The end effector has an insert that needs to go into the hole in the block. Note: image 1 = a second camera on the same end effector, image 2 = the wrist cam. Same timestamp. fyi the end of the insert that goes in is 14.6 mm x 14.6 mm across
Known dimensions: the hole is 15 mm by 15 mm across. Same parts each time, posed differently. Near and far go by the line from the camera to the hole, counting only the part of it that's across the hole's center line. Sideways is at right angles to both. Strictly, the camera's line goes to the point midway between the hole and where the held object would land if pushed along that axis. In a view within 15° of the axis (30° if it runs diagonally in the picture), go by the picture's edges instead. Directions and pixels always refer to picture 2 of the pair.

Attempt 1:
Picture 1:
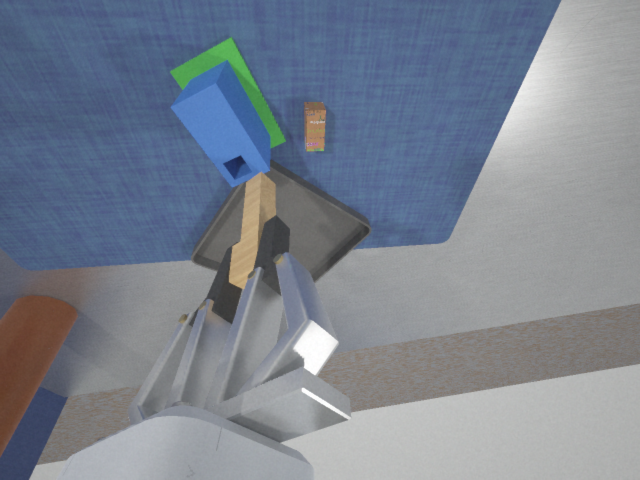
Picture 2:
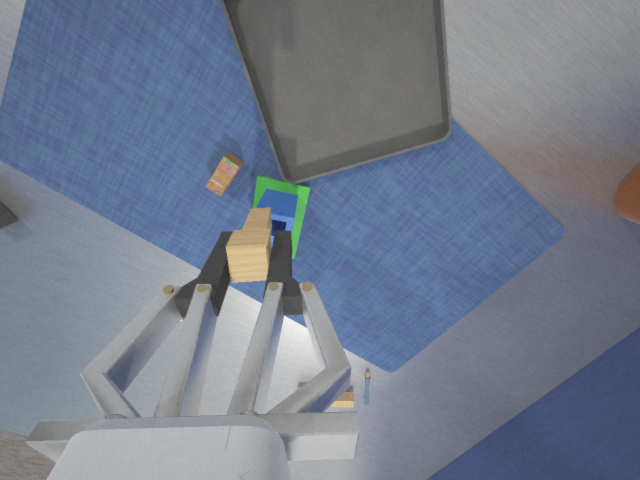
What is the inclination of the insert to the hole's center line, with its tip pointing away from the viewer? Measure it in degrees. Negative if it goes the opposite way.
7

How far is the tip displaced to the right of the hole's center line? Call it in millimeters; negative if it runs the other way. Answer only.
-14

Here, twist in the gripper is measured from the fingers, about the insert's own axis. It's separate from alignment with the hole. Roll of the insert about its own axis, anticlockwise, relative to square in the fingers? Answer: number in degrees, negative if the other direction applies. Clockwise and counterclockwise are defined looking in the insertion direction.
0

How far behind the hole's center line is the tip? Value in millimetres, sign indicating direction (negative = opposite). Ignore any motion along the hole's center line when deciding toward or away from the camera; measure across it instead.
-10

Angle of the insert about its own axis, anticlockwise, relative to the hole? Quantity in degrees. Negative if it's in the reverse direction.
14
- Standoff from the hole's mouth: 10 mm

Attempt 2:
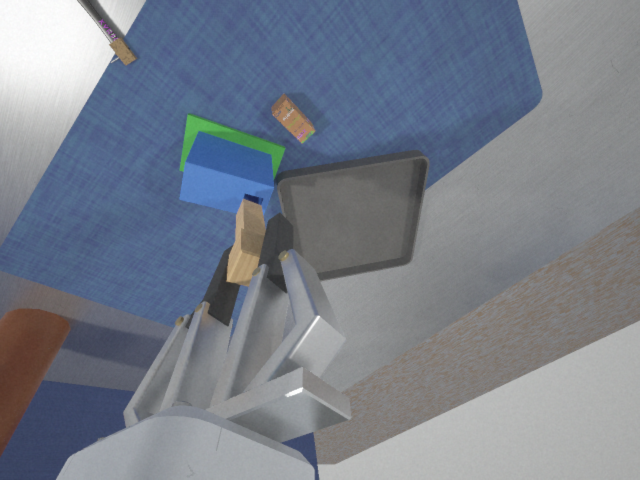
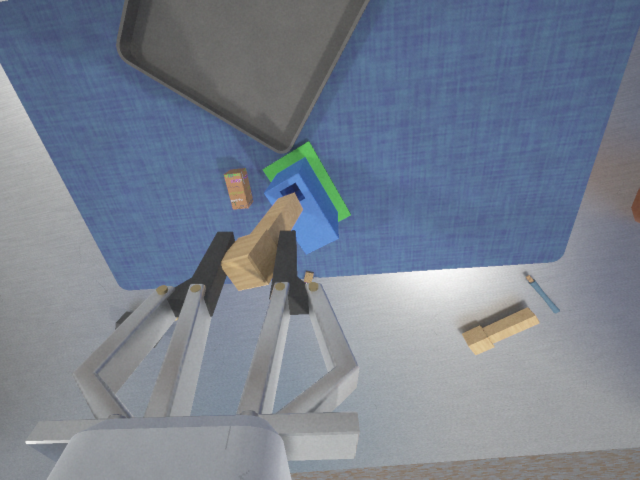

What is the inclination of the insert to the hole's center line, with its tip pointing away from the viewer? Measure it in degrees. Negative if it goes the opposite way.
-10

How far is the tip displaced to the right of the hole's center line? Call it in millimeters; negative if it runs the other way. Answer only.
1

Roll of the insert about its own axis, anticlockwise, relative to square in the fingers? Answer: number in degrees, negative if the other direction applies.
24

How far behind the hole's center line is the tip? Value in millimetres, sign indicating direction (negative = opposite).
2

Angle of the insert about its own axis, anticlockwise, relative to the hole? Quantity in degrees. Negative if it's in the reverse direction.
-7
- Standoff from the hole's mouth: 12 mm

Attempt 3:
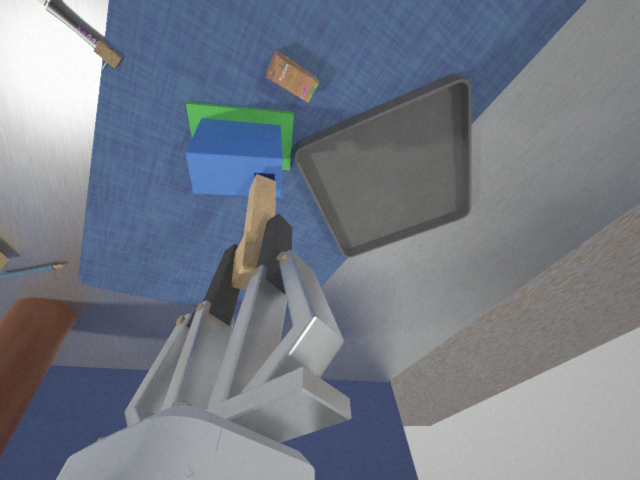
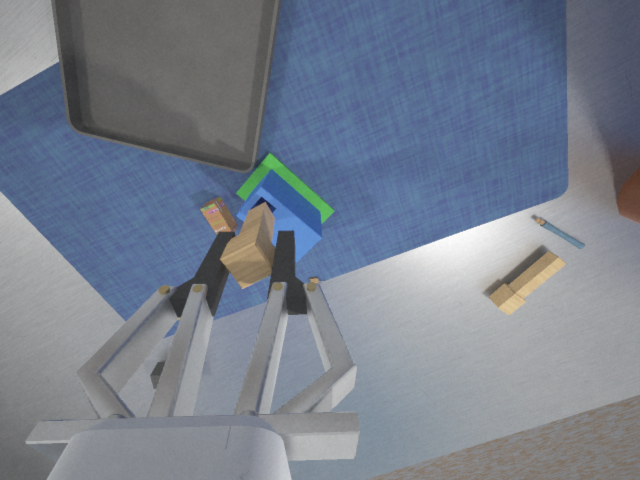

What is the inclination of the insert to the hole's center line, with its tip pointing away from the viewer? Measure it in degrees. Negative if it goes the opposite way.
5

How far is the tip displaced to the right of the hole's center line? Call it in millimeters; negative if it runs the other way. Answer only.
1

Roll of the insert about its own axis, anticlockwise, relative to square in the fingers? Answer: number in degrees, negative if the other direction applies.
25

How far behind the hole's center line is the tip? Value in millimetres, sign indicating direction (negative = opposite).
2

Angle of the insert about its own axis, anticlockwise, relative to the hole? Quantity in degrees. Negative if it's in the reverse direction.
-21
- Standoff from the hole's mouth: 6 mm

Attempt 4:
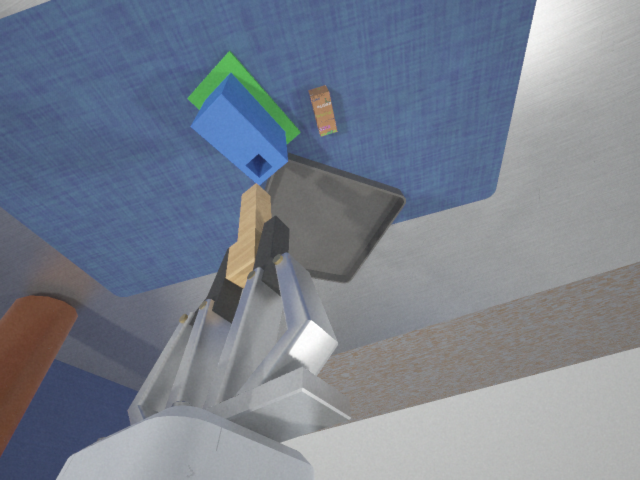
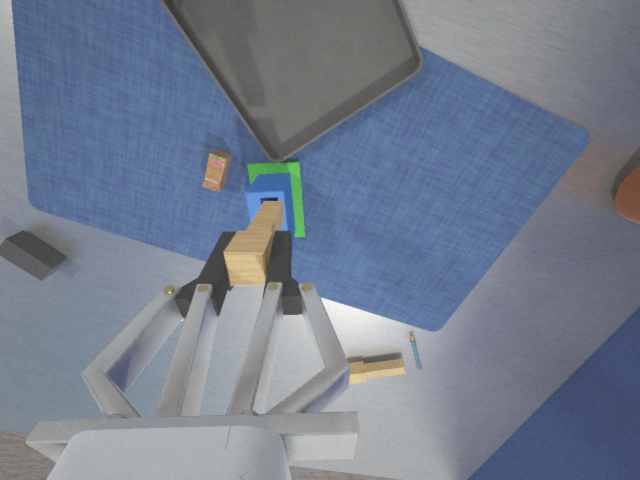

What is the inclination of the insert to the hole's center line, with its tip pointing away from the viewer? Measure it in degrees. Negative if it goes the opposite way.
-1

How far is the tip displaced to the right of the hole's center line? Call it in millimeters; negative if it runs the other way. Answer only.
5

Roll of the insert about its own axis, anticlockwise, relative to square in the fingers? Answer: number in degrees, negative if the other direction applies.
0

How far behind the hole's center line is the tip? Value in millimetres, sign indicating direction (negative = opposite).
-9

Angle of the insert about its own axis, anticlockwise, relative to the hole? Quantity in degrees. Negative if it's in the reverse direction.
-2
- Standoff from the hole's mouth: 25 mm

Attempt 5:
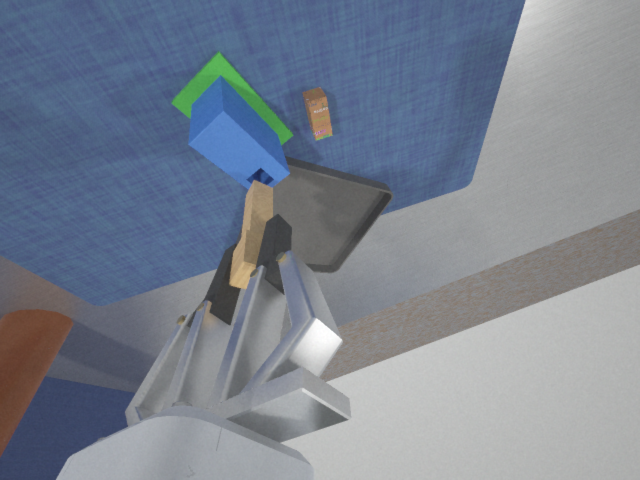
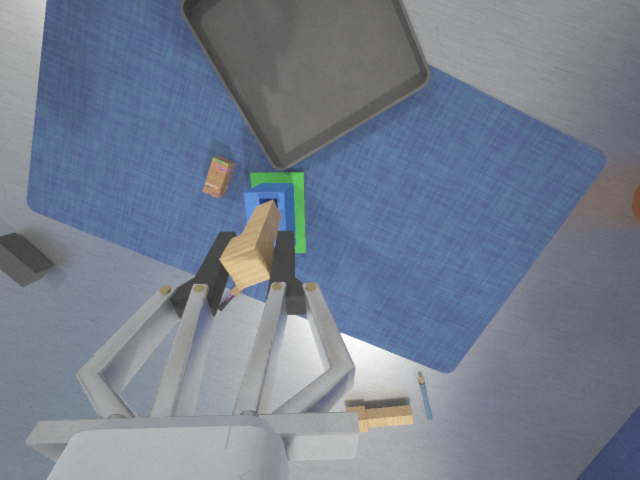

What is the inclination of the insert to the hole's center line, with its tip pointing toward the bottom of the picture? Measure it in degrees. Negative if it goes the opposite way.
-9

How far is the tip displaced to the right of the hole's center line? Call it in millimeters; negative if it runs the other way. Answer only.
3

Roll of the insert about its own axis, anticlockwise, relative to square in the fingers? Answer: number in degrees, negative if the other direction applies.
22

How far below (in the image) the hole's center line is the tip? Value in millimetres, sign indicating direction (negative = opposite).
0

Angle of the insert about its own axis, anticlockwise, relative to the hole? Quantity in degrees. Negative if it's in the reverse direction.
22
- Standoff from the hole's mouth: 11 mm
